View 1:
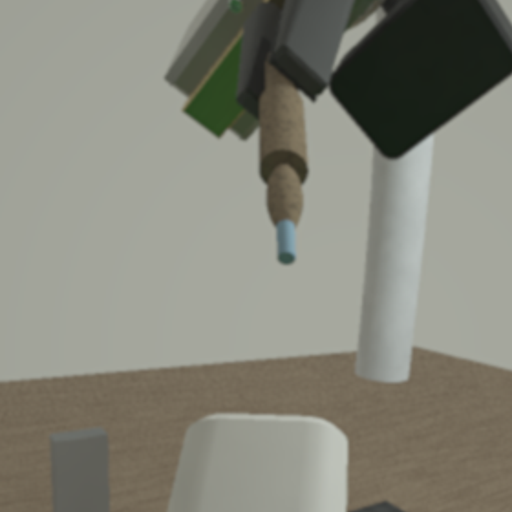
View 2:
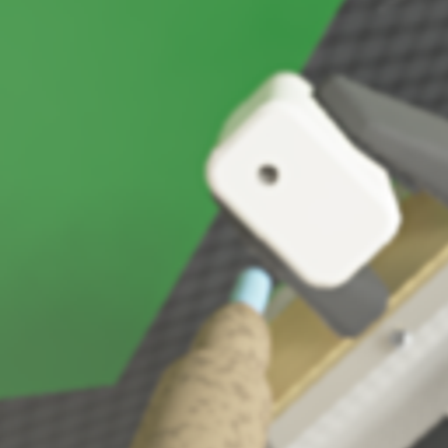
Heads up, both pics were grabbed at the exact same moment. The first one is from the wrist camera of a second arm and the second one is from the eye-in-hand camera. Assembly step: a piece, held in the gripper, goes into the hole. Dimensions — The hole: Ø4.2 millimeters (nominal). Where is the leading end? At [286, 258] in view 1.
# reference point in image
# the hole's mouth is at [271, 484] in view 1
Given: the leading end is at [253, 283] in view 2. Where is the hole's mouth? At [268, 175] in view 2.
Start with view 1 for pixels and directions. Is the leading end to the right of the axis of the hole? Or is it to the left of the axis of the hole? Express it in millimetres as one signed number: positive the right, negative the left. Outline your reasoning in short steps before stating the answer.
Leading end at [286, 258], hole at [271, 484]
Gap along the axis ≈ 44.9 mm
Pushed straight in, it lands at [254, 477]
Its miss has a component of 17.8 px to the left
Scale that way ≈ 6.99 px/mm
Offset = 17.8 / 6.99 = 2.5 mm
Answer: -2.5
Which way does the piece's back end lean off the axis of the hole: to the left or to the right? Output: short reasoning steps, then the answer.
Leading end at [286, 258]
50 mm back along its center line: [282, 116]
If it were straight, that would be at [307, 117]
The difference has a component of 25.2 px to the left
At about 4.11 px/mm, that's 25.2 / 4.11 = 6.1 mm
Its back end leans asin(6.1 / 50) = 7° that way, so its leading end points to the right
Answer: left
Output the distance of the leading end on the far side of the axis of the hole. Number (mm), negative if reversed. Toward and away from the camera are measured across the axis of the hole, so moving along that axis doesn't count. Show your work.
View 1: leading end at [286, 258], hole at [271, 484]
View 2: leading end at [253, 283], hole at [268, 175]
Let g be the gap along the axis, d the offset away from view 1's camera, and s the offset to the right in view 1
s ≈ -2.6 mm
In view 1 it looks 42.1 mm out along the axis: 0.92 g - 0.39 d - 0.01 s = 42.1
In view 2 it looks 0.5 mm across the axis (right is positive): -0.9 d + 0.44 s = 0.5
Solving: g = 45.0 mm, d = -1.8 mm
Answer: -1.8
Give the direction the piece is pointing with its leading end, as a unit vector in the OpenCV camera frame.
[0.10, 0.80, -0.60]
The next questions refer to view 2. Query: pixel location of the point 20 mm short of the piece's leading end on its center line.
[226, 364]
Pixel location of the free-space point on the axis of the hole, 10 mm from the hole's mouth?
[265, 189]
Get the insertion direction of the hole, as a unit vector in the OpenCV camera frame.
[0.03, -0.21, 0.98]
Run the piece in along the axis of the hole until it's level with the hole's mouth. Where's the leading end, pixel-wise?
[267, 194]
